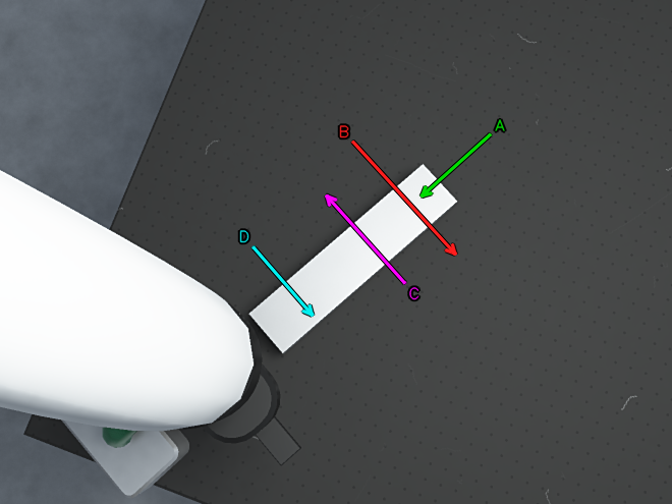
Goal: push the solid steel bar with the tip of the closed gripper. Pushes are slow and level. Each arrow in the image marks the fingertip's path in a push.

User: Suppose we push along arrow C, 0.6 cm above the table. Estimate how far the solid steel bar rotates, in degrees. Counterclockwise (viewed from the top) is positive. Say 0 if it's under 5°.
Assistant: 48
